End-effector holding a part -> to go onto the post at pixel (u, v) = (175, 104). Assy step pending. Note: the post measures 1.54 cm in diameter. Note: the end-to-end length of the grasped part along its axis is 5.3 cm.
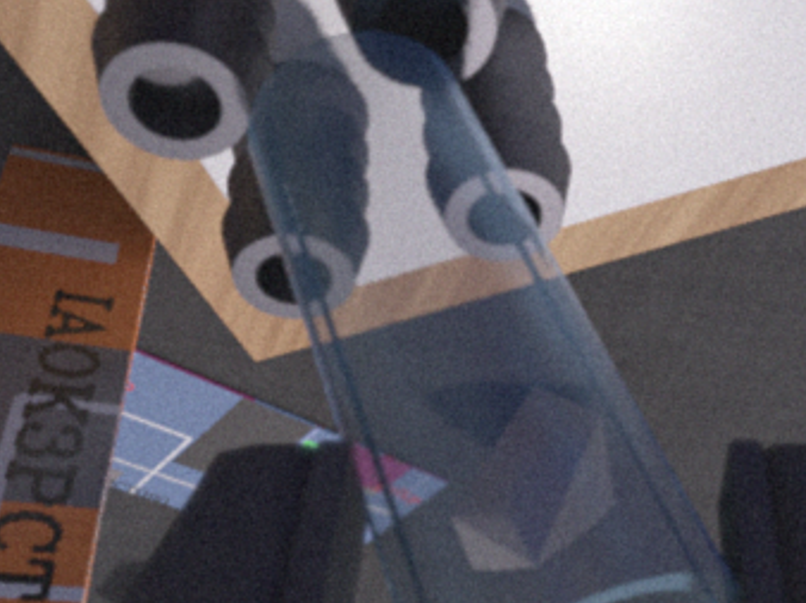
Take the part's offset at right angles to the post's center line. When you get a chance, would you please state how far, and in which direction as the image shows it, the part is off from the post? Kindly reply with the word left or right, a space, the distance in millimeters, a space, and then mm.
right 15.1 mm
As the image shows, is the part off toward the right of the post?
Yes
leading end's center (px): (357, 126)
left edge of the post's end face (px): (99, 93)
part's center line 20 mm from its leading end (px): (424, 279)
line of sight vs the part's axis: 38 deg
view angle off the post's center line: 37 deg
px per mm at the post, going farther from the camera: 9.5
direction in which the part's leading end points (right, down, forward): [-0.39, -0.70, 0.60]
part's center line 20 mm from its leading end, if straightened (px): (357, 288)
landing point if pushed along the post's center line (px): (357, 109)
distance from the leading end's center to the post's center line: 1.53 cm
